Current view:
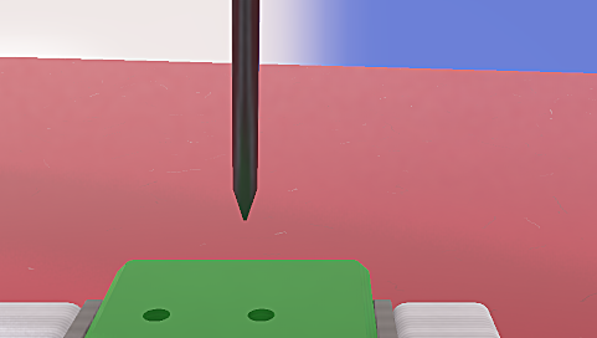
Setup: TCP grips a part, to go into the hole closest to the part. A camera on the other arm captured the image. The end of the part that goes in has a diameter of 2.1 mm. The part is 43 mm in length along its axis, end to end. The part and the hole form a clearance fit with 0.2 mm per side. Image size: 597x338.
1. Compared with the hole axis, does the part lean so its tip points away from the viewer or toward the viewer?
away

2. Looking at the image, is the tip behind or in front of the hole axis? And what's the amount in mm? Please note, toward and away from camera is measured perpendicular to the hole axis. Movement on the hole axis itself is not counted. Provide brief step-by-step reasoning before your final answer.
Tip at (244, 219), hole at (261, 315)
Gap along the axis ≈ 8.6 mm
Pushed straight in, it lands at (248, 310)
Its miss has a component of 5.5 px away from the viewer
Scale that way ≈ 5.14 px/mm
Offset = 5.5 / 5.14 = 1.1 mm
So: 1.1 mm behind

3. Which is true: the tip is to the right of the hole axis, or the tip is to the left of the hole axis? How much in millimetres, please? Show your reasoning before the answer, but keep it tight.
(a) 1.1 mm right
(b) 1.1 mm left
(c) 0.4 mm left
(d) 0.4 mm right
Tip at (244, 219), hole at (261, 315)
Gap along the axis ≈ 8.6 mm
Pushed straight in, it lands at (248, 310)
Its miss has a component of 12.5 px to the left
Scale that way ≈ 11.31 px/mm
Offset = 12.5 / 11.31 = 1.1 mm
So: b

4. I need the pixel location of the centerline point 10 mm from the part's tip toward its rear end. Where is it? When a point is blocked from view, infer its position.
(245, 110)

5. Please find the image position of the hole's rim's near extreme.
(261, 321)

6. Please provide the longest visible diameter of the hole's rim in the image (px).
27

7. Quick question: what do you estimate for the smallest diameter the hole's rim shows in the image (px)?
12

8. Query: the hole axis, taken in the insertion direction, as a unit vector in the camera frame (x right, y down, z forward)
[0.00, 0.90, 0.44]

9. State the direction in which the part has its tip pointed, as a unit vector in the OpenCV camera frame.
[-0.05, 0.80, 0.60]

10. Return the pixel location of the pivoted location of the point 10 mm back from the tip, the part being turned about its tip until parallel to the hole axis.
(240, 102)
